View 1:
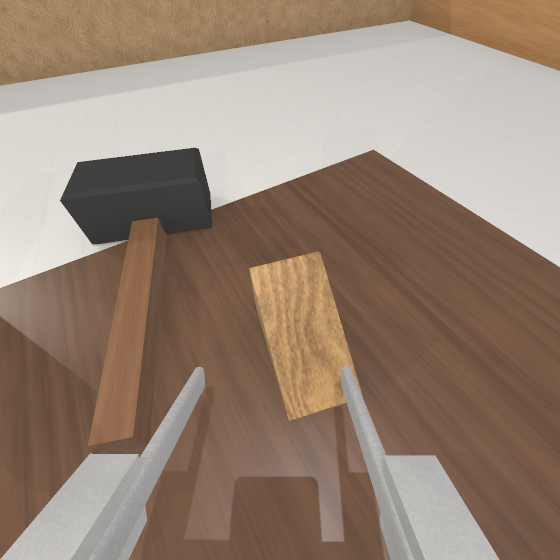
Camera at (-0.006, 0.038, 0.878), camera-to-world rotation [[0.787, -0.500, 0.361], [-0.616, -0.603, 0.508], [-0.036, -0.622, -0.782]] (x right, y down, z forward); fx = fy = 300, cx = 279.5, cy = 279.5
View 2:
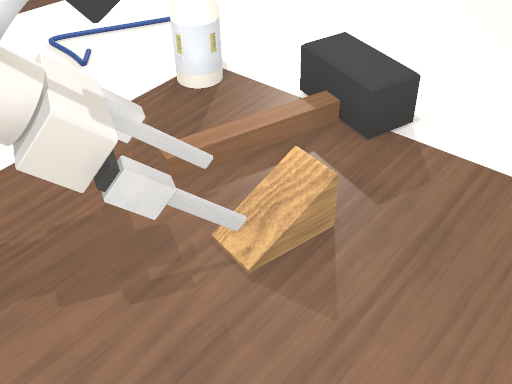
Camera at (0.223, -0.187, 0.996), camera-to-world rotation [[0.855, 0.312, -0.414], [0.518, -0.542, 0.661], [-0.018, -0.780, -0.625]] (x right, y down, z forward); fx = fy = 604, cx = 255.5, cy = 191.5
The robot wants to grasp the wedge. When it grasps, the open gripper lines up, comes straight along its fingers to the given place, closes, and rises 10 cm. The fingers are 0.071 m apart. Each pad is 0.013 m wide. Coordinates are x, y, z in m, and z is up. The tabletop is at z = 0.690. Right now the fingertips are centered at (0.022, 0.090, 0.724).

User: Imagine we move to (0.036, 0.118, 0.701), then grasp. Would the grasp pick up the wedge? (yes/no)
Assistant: no

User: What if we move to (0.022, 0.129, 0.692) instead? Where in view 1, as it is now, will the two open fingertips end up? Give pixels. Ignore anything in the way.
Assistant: (188, 350) and (293, 349)

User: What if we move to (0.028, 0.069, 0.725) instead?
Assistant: (235, 401) and (380, 401)

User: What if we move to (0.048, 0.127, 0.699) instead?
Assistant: (220, 326) and (324, 325)
